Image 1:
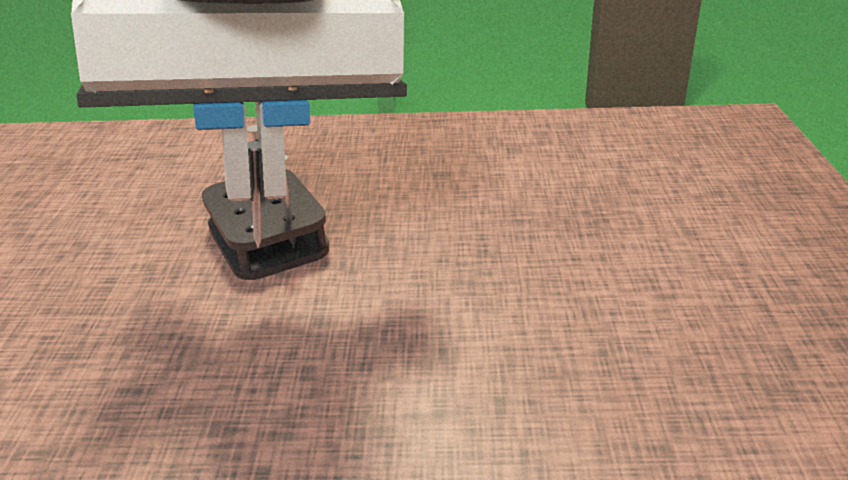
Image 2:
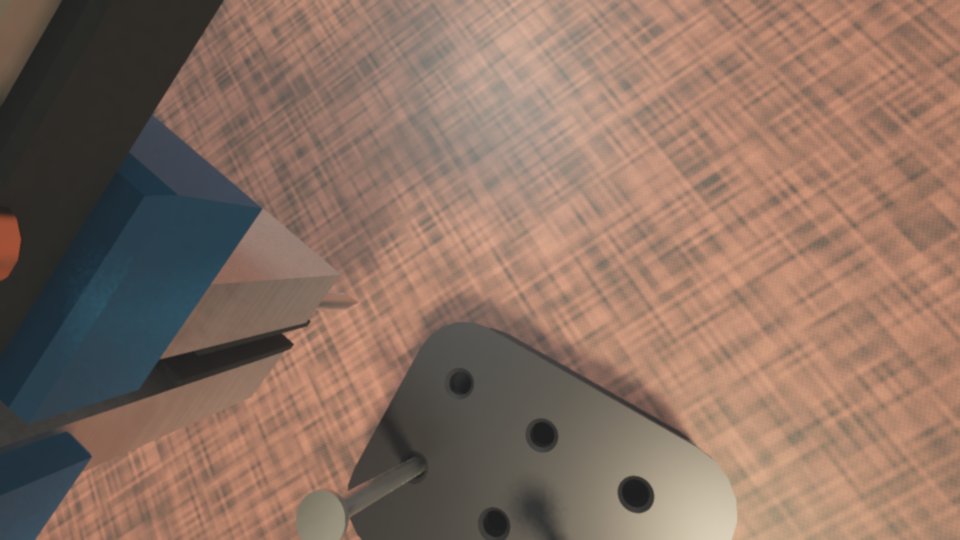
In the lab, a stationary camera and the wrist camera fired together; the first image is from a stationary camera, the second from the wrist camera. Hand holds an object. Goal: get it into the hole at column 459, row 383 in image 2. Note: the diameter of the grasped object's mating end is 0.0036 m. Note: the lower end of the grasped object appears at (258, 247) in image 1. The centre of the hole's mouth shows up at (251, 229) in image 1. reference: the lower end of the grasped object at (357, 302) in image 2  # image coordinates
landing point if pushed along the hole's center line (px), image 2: (370, 305)
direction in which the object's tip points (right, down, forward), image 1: [-0.08, 0.85, 0.52]

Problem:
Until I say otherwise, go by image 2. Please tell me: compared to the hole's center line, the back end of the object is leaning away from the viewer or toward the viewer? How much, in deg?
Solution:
away, 4°

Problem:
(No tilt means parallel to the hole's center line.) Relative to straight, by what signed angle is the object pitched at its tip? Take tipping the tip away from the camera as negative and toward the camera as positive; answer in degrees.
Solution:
+4°
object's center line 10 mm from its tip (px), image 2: (328, 301)

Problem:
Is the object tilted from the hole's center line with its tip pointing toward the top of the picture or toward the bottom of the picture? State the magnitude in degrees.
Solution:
up, 6°

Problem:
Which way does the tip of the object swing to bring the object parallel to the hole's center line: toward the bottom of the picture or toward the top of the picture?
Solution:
down
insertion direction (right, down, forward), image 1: [0.03, 0.83, 0.55]

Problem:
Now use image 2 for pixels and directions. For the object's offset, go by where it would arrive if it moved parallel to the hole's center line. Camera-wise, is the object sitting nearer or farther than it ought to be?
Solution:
farther
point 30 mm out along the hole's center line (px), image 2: (401, 392)
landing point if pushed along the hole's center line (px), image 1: (260, 258)
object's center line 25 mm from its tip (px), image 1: (256, 200)
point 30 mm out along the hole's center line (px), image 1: (241, 176)

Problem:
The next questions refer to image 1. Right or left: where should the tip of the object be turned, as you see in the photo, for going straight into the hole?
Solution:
right

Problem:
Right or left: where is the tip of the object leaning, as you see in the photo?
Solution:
left

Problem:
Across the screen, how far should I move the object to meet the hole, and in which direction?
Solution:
1.5 mm to the left

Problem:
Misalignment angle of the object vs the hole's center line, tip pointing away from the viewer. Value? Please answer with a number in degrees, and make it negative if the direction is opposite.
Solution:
0
